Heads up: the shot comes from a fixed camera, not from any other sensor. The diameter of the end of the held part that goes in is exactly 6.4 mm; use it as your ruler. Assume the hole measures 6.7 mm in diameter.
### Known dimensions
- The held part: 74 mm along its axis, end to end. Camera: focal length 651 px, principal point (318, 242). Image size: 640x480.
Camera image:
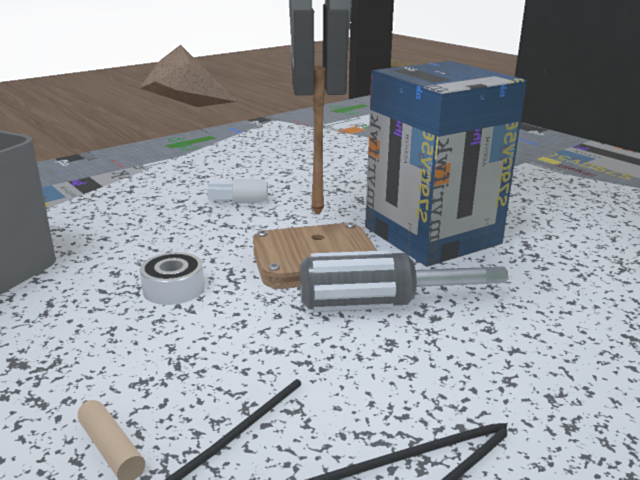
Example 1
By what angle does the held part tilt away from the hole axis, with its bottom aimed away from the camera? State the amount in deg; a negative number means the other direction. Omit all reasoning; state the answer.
0

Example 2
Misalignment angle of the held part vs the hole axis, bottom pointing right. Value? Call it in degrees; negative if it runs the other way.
0

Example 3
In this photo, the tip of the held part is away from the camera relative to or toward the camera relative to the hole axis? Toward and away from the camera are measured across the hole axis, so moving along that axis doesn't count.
away

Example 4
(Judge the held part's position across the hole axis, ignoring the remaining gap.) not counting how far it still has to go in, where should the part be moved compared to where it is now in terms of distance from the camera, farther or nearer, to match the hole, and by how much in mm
nearer, 5.0 mm

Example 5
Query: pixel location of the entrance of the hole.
(318, 237)

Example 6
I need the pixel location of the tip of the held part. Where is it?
(317, 213)

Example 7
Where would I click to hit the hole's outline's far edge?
(318, 234)

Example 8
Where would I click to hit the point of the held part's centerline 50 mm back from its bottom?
(318, 117)

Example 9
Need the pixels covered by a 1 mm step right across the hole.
1.9

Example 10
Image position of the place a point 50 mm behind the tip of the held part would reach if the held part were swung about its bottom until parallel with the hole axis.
(318, 117)
